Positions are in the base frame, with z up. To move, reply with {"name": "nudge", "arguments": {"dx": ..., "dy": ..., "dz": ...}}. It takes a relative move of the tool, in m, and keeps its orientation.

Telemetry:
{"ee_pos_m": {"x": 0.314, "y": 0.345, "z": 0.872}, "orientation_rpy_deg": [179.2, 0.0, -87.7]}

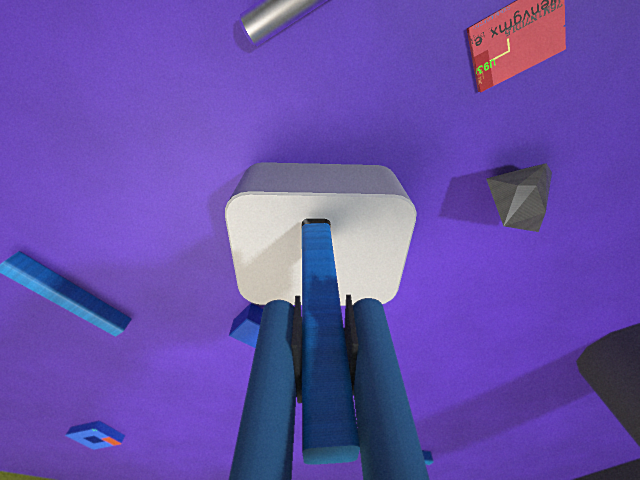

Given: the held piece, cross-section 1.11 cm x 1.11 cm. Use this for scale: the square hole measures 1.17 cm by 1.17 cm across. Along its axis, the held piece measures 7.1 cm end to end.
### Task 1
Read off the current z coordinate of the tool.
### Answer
0.872 m

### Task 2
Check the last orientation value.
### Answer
[179.2, 0.0, -87.7]
